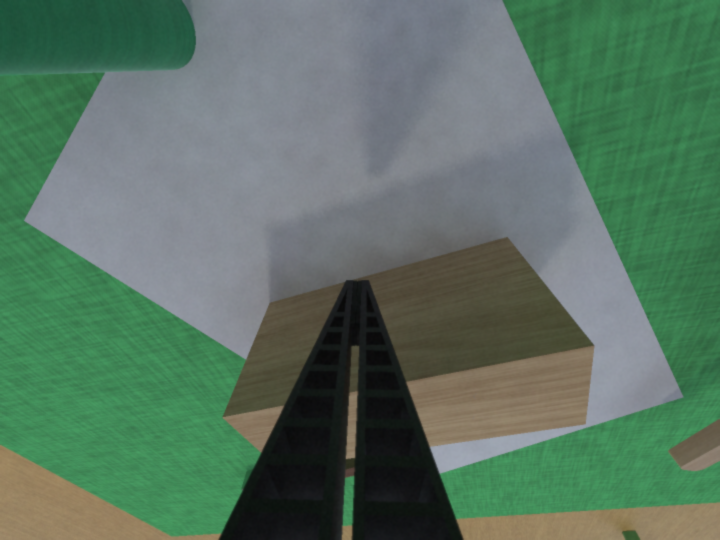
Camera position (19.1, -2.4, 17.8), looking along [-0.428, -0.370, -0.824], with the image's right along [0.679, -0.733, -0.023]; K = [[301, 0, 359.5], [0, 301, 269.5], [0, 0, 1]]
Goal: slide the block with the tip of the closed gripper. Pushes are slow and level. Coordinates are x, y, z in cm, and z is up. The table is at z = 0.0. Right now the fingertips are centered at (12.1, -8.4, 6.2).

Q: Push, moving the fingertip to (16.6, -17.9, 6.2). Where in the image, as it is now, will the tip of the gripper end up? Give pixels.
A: (541, 339)

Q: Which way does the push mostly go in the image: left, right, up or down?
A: right

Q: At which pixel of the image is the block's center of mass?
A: (394, 350)

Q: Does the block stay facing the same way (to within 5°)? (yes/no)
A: no

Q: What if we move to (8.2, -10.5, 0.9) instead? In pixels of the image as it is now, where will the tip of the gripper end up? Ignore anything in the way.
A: (345, 291)
